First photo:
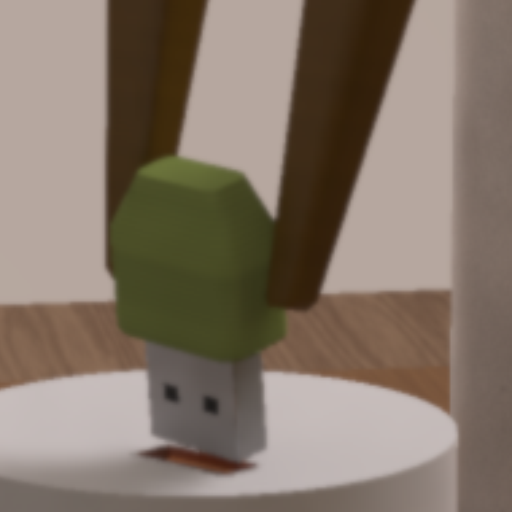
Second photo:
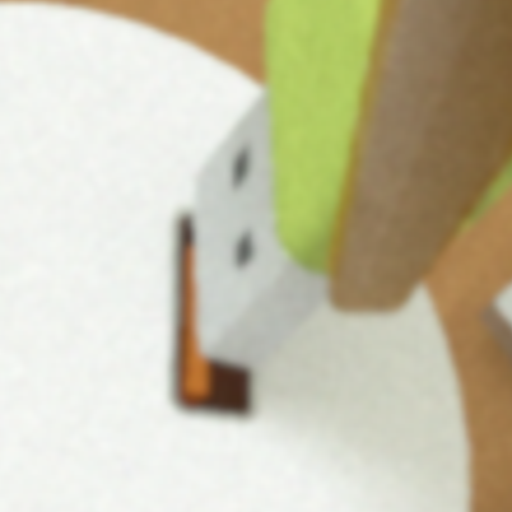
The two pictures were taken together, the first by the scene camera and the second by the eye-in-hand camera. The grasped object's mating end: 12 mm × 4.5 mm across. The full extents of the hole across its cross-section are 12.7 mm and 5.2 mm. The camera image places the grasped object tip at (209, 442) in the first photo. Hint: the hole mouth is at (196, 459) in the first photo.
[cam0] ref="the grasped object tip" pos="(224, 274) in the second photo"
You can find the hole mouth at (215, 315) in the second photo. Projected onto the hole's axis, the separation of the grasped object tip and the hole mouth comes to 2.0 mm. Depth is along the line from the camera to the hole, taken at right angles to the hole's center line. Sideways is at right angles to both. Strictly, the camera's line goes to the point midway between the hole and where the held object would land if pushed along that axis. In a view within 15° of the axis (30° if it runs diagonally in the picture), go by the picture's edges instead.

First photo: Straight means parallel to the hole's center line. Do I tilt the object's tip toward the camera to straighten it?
Yes.

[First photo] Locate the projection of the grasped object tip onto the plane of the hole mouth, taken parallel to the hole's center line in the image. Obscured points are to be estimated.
(209, 462)

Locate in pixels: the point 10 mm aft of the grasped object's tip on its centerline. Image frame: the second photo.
(314, 172)

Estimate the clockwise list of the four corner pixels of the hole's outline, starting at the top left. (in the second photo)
(179, 212), (254, 225), (251, 418), (176, 407)

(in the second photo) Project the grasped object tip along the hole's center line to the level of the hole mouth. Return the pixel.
(212, 291)

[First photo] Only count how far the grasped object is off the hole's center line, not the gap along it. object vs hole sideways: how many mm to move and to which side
1.3 mm, left

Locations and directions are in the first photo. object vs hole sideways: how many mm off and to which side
1.3 mm, right

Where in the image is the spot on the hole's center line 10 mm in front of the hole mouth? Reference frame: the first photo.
(196, 364)

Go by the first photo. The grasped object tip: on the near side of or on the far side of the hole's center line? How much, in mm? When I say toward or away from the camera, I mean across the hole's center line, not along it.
0.9 mm to the near side

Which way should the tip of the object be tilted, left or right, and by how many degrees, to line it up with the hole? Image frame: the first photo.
Left, 3 degrees

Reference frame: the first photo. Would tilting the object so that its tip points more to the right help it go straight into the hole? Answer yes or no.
no

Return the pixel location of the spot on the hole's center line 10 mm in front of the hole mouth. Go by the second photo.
(277, 226)

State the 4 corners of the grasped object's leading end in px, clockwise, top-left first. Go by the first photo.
(150, 436), (179, 421), (268, 448), (239, 464)

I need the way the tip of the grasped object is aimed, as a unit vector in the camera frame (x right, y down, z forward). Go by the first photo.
[0.10, 0.91, 0.41]

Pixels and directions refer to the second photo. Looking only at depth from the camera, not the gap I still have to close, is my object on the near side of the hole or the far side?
It's on the far side.
